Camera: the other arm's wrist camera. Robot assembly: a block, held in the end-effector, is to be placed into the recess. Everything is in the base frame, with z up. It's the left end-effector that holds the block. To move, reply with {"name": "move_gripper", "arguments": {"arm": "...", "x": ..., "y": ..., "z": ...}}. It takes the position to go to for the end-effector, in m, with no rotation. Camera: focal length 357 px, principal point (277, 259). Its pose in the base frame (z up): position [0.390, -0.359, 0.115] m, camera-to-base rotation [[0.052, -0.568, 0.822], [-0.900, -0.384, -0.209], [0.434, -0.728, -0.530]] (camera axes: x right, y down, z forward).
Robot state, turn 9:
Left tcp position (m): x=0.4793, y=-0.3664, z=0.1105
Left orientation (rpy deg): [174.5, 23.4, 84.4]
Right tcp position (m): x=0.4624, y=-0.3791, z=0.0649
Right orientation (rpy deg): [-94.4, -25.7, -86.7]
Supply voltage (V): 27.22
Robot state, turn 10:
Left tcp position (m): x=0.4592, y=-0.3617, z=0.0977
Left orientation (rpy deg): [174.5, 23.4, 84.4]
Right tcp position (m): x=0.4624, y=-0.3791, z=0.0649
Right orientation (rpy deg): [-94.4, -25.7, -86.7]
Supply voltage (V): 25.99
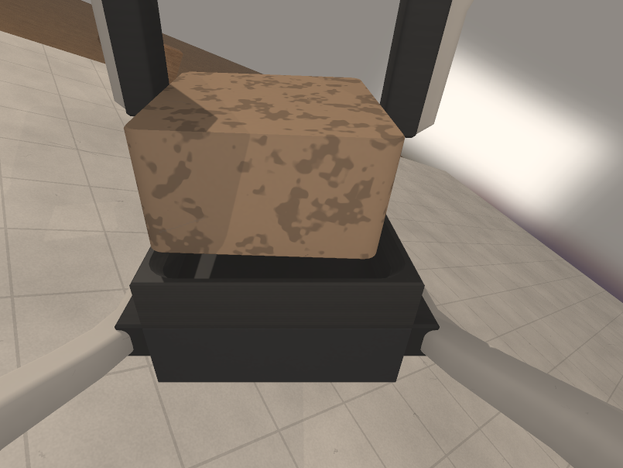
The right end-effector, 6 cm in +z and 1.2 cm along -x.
{"name": "move_gripper", "arguments": {"arm": "right", "x": 0.4504, "y": -0.3791, "z": 0.1249}}
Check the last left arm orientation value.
[174.5, 23.4, 84.4]
